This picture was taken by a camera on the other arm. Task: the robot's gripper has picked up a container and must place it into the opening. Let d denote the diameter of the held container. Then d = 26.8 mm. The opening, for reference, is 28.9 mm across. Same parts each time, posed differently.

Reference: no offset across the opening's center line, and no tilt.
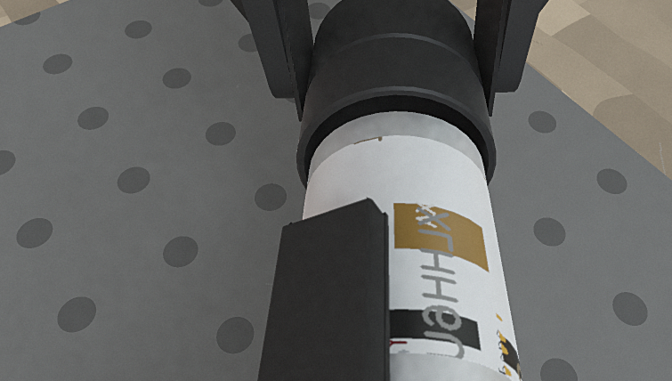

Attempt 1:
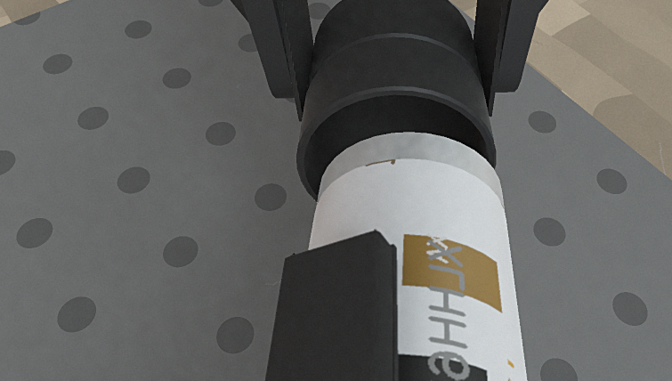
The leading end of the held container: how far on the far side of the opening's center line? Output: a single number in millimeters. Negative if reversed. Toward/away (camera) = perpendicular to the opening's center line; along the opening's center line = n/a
0
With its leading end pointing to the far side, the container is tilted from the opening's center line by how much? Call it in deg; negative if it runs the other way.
-1
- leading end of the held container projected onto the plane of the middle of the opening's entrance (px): [408, 166]

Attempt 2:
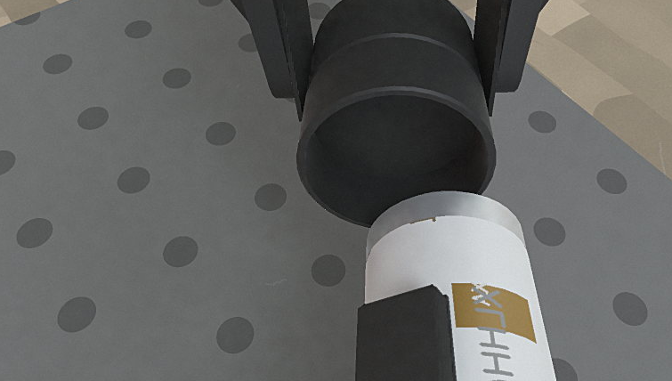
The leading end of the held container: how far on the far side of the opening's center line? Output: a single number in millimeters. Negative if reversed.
+16
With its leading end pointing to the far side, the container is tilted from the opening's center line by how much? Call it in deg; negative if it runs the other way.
0
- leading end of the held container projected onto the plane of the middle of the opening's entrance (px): [442, 232]

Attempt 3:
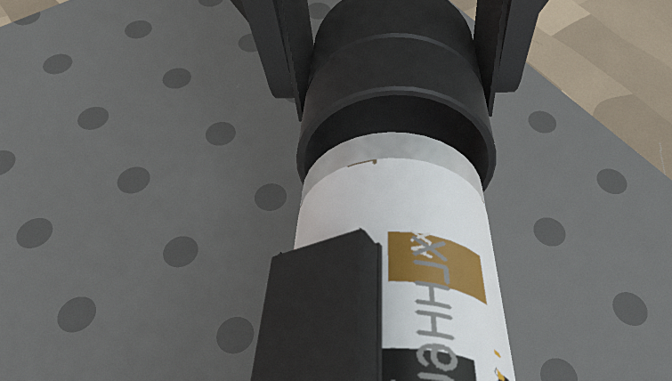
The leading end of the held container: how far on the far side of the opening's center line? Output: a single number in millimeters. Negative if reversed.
0
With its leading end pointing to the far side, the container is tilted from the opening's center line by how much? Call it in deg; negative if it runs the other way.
0
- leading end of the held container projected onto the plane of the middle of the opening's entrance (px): [391, 170]

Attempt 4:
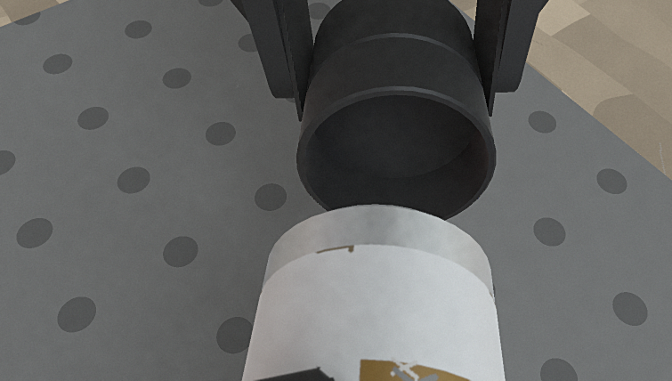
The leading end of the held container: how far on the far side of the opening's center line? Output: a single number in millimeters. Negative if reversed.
-5
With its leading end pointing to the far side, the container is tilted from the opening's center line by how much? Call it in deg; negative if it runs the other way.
0
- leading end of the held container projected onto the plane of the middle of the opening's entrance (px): [379, 145]

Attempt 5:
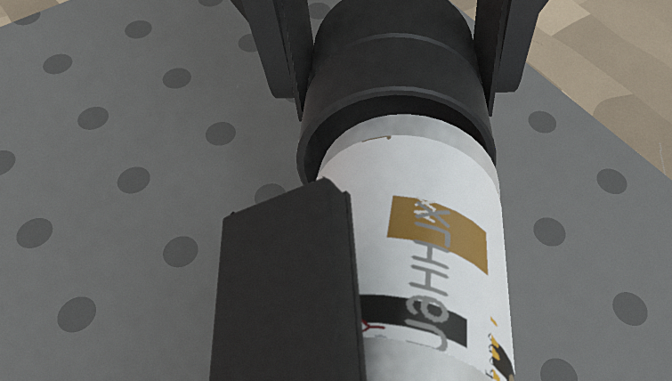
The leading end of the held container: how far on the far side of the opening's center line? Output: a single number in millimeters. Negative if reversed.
-1
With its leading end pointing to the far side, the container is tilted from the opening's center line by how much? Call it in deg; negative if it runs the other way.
+7
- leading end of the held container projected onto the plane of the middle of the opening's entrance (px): [407, 165]
